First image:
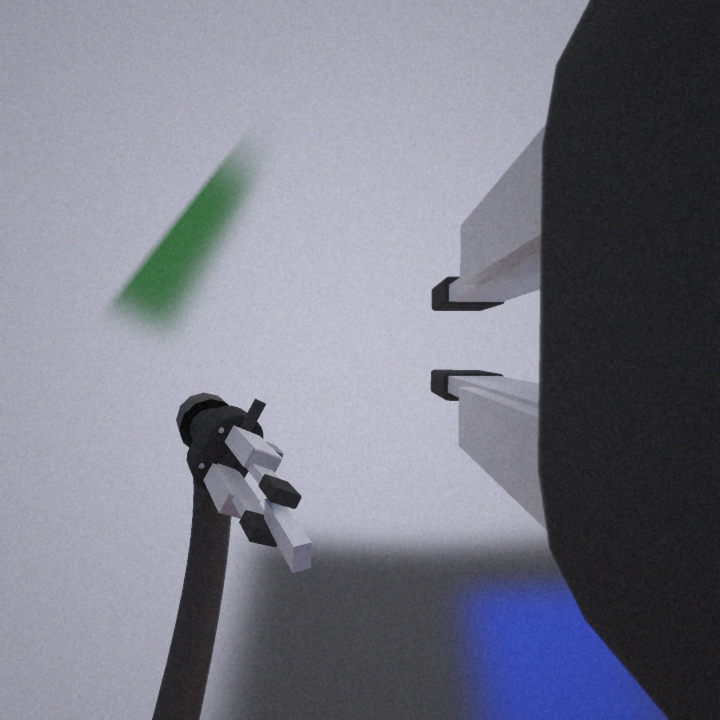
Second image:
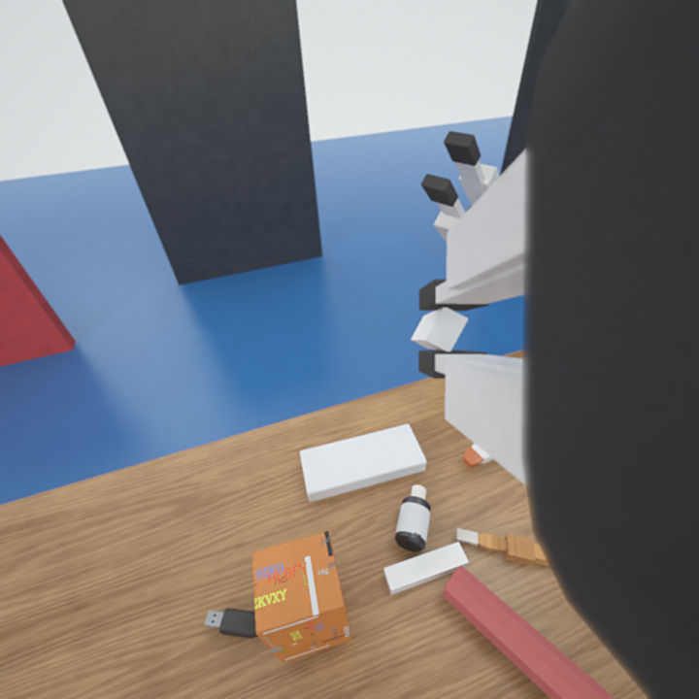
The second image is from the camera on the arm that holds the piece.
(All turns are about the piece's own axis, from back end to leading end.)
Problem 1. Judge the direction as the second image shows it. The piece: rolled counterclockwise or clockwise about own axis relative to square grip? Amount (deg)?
28° clockwise
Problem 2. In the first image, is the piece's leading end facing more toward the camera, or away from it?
Toward
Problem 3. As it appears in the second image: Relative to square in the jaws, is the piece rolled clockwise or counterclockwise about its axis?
Clockwise
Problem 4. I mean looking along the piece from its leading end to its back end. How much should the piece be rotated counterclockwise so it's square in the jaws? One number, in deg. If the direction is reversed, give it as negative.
-28
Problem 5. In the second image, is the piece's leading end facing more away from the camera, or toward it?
Away
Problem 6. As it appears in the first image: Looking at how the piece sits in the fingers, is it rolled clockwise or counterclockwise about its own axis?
Counterclockwise
